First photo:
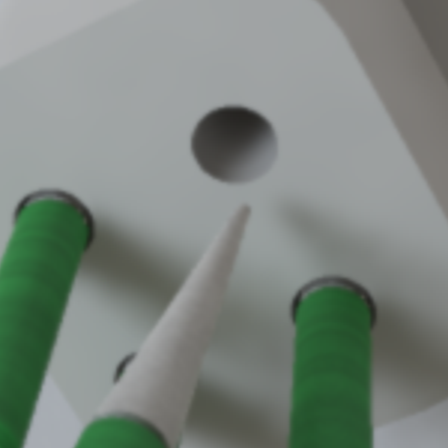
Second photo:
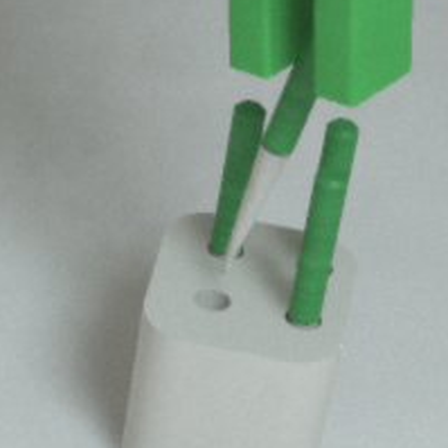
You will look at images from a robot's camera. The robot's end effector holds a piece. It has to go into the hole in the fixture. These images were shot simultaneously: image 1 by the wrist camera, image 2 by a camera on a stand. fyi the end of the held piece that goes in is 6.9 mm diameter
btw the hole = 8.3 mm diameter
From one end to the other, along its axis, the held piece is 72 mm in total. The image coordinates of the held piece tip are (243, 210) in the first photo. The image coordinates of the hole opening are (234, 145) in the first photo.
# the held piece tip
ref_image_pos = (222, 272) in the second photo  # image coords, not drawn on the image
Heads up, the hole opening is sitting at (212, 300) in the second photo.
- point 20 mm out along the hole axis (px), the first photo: (218, 250)
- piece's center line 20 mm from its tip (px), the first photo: (183, 333)
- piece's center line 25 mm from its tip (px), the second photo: (260, 184)
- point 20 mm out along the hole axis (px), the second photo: (225, 223)
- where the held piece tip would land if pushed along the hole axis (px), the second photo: (219, 289)
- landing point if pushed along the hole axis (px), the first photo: (246, 186)
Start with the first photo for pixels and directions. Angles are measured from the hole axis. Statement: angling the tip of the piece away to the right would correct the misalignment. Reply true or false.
false
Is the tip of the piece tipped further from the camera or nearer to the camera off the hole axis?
nearer
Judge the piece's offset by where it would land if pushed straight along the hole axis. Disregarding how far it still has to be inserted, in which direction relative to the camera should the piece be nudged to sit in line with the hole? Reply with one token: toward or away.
toward
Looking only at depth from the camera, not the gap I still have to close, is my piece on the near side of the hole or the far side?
It's on the far side.
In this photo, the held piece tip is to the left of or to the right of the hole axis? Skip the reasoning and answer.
right
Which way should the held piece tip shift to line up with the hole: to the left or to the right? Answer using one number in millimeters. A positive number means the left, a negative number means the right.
1.7
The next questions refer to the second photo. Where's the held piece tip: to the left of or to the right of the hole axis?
right
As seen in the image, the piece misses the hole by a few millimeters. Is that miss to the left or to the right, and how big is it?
To the right, 1.3 mm
